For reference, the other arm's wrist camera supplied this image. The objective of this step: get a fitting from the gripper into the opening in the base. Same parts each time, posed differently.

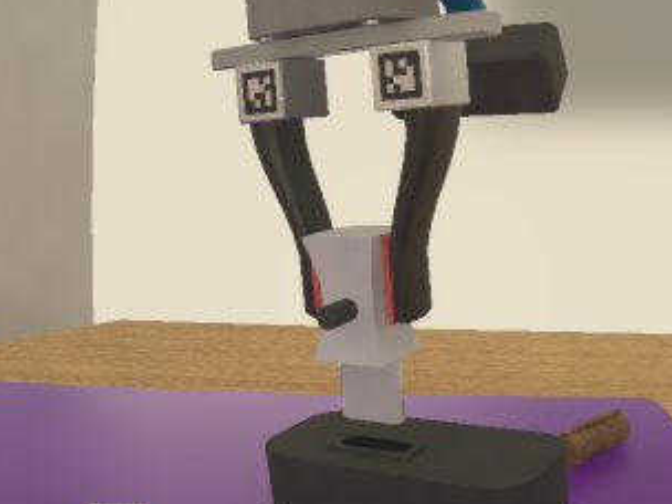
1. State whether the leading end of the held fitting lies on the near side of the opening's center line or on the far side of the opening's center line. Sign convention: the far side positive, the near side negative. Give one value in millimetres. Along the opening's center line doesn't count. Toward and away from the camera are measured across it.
0.0
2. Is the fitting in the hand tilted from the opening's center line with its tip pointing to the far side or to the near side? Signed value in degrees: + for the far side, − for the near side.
0.0
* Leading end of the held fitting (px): (374,418)
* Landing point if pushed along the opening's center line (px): (377,443)
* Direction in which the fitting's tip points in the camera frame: [0.08, 0.98, 0.19]

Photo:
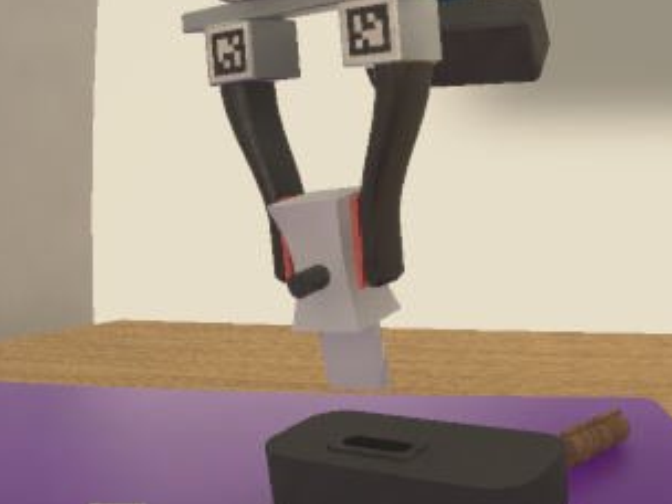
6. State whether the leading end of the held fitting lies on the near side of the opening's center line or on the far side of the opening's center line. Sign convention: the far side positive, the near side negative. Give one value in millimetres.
-4.6
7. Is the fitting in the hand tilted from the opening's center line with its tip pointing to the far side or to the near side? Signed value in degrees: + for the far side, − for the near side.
1.6
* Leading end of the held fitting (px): (359,385)
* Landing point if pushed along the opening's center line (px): (366,450)
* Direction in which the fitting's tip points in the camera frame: [0.17, 0.96, 0.23]

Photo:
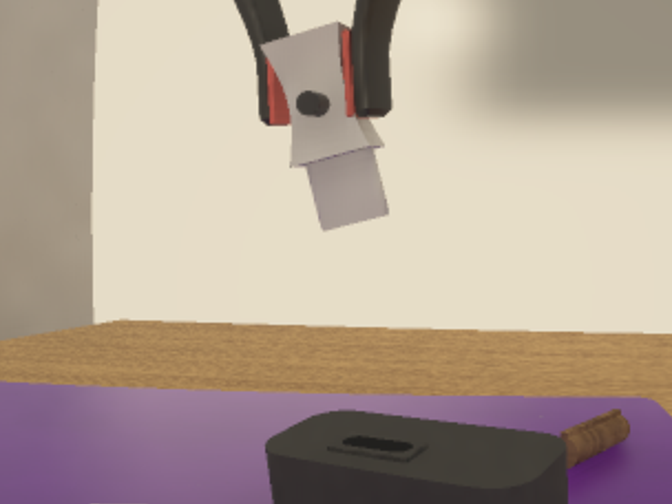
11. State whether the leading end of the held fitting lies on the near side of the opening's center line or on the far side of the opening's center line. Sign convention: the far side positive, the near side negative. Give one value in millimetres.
5.0
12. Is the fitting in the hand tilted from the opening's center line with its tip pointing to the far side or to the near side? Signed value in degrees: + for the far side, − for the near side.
-5.6
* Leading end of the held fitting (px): (355,223)
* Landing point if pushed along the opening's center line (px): (376,438)
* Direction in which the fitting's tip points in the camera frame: [0.24, 0.96, 0.11]

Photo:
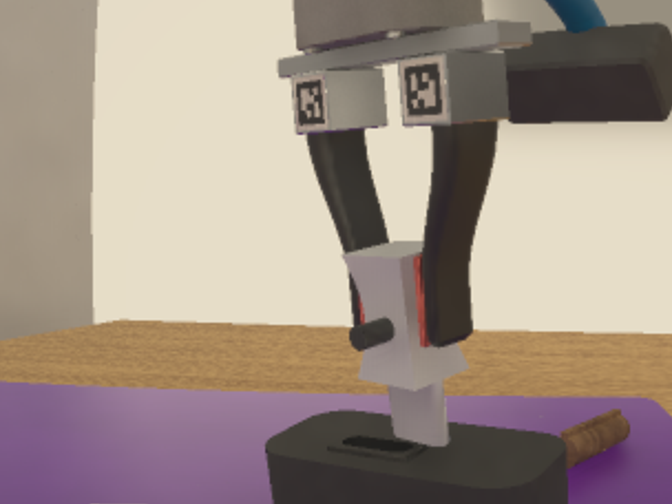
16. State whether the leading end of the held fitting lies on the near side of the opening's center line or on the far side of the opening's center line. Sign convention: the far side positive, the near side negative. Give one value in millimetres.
-8.5
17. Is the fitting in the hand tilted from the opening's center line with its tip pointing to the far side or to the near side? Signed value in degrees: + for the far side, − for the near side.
0.0
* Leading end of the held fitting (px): (421,439)
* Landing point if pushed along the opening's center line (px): (422,450)
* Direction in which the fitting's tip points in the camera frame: [0.12, 0.97, 0.19]

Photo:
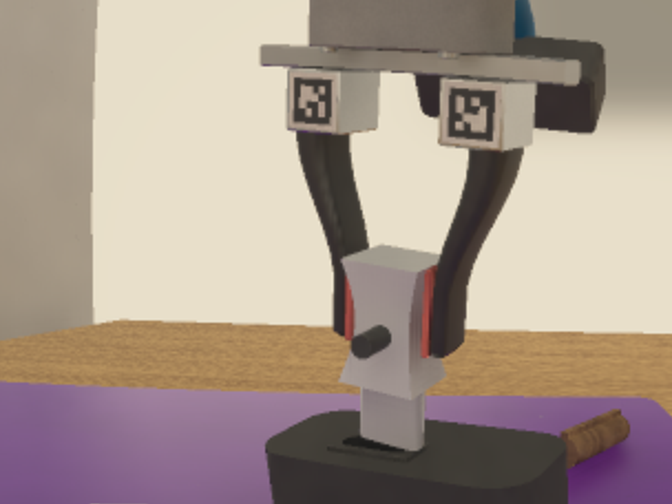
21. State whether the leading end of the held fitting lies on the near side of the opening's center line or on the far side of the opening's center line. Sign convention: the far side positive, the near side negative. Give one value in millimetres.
-2.8
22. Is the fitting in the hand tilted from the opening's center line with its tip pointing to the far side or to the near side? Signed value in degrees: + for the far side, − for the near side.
5.3
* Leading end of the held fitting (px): (390,441)
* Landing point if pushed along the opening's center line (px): (391,446)
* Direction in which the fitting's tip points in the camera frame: [-0.04, 0.96, 0.28]

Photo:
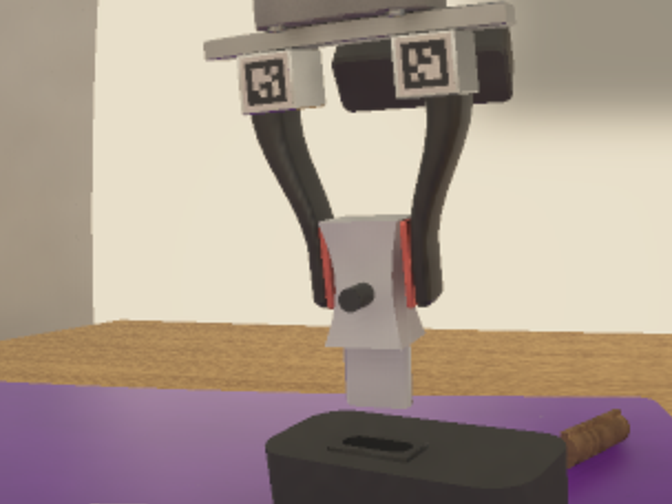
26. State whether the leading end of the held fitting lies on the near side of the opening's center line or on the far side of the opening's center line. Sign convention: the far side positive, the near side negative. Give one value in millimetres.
2.8
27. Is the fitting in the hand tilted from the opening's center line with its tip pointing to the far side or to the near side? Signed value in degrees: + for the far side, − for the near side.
-1.9
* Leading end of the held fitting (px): (379,405)
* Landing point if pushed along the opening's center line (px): (382,440)
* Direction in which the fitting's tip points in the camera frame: [0.04, 0.99, 0.16]

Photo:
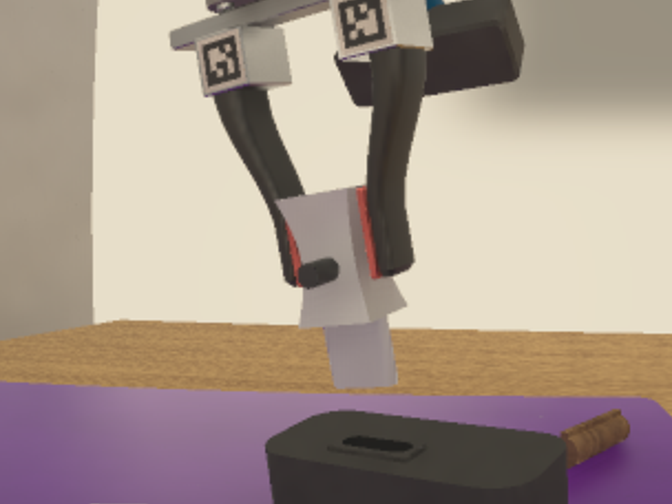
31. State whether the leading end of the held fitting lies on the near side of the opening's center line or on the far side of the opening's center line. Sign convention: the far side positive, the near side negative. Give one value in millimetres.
-7.8
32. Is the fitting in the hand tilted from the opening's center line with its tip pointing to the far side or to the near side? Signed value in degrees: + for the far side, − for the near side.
-4.1
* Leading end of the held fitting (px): (366,385)
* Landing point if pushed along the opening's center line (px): (373,454)
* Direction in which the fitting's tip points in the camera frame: [0.17, 0.98, 0.13]

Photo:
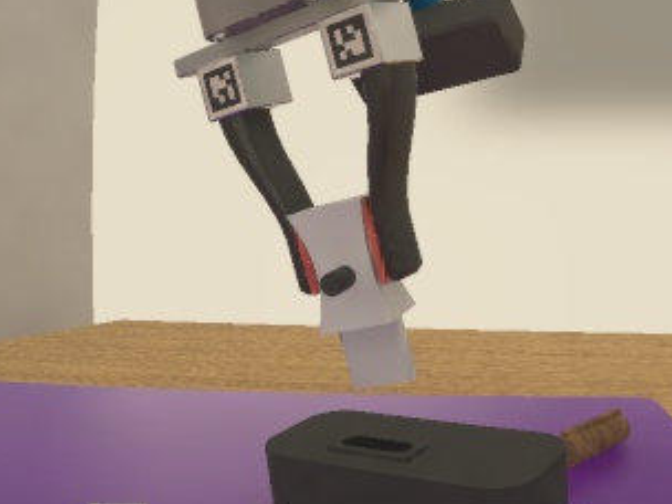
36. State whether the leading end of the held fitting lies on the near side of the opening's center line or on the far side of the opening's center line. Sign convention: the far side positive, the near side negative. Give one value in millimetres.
5.8
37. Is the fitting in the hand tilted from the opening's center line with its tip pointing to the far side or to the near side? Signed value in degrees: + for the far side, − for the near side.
-2.7
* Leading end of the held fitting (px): (385,382)
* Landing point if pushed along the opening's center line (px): (390,435)
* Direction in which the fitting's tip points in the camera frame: [0.25, 0.96, 0.15]
